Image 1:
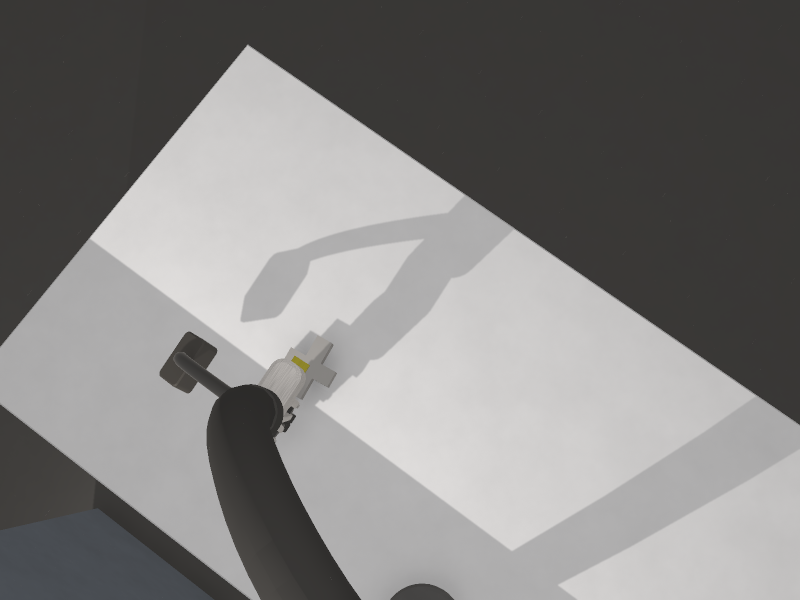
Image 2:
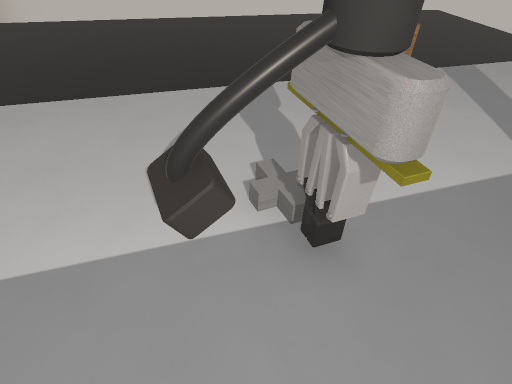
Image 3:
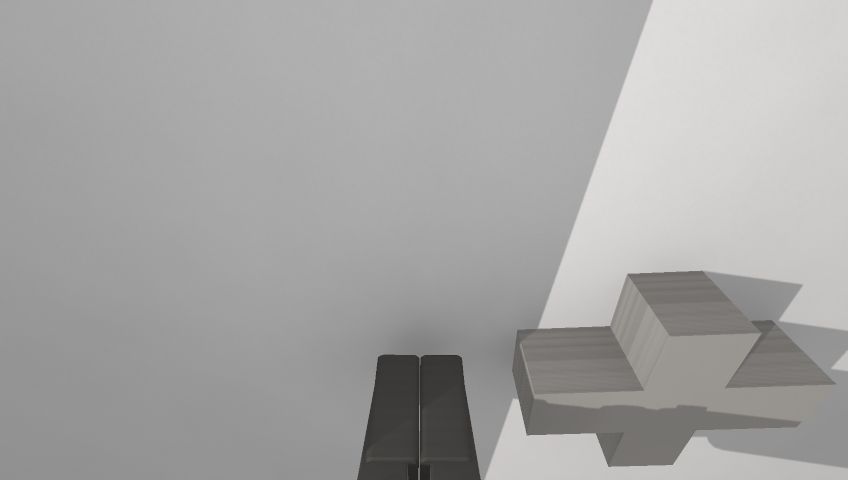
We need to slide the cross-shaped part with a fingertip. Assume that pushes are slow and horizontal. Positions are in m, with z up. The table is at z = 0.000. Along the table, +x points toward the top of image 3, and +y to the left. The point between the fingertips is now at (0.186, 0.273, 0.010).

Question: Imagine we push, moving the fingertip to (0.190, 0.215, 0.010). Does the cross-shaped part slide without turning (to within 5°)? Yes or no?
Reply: Yes
